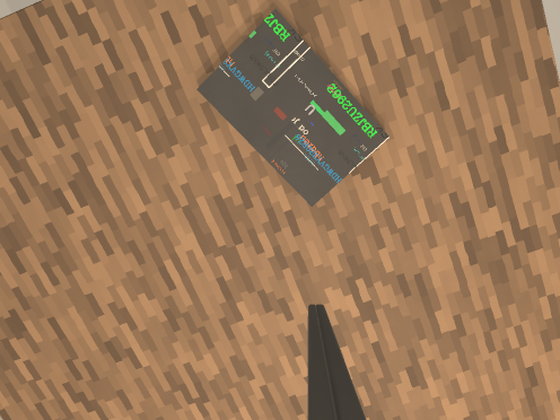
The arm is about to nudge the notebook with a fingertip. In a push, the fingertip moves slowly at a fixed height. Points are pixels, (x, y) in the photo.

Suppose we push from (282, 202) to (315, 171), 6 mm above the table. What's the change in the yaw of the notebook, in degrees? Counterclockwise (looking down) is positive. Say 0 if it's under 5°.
14
